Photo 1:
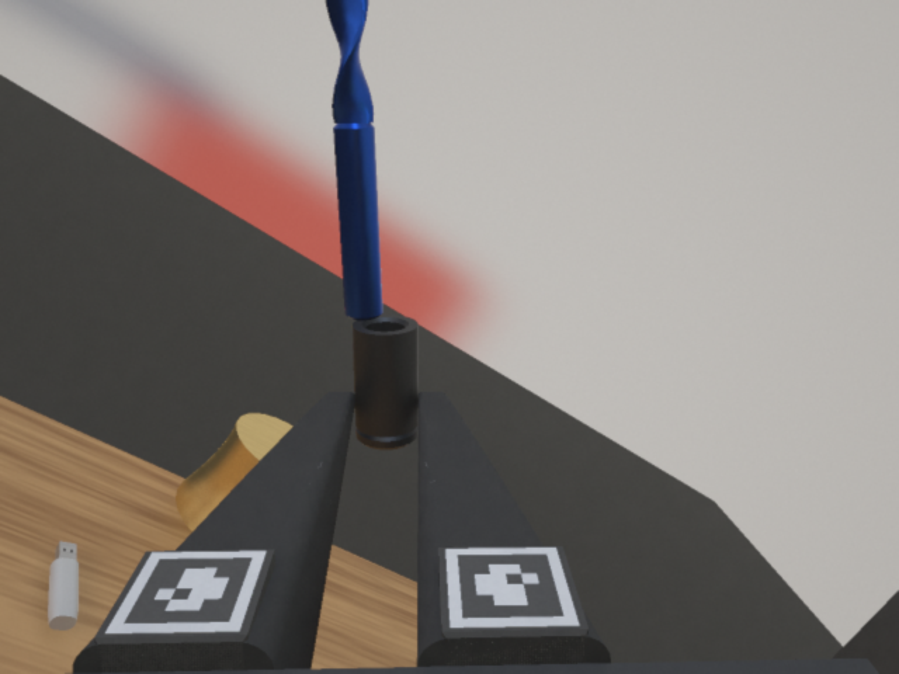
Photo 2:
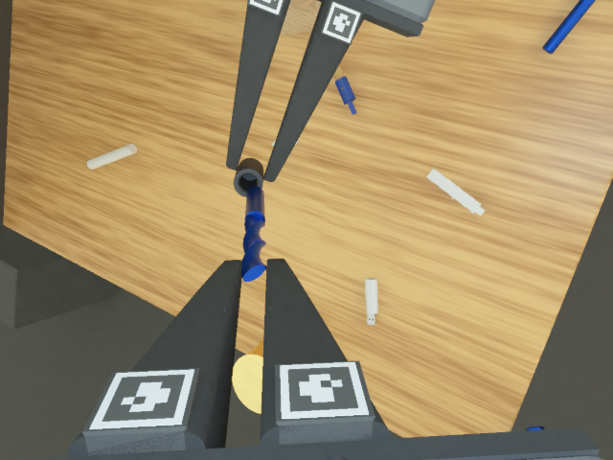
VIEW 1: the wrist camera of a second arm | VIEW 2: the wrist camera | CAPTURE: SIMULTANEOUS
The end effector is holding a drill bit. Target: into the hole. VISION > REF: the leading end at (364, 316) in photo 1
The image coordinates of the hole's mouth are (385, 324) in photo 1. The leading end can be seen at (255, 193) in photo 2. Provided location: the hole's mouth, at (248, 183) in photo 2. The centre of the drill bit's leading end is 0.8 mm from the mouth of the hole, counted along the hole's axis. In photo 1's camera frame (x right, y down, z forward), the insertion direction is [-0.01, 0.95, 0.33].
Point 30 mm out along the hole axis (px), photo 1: (383, 202)
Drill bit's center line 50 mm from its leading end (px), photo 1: (352, 108)
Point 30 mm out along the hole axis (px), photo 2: (245, 198)
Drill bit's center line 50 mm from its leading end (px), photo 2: (254, 223)
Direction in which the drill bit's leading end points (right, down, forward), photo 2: [-0.09, -0.34, 0.94]
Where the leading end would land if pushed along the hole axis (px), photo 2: (255, 193)
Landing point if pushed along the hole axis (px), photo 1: (364, 319)
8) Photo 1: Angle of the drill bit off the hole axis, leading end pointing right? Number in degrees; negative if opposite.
+1.5
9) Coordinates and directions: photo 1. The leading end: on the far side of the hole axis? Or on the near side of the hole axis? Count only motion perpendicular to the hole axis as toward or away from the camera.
Far side
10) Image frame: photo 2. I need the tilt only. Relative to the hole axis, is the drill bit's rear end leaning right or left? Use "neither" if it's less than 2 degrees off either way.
neither
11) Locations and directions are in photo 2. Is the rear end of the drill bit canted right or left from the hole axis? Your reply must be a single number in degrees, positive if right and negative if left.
+1.5
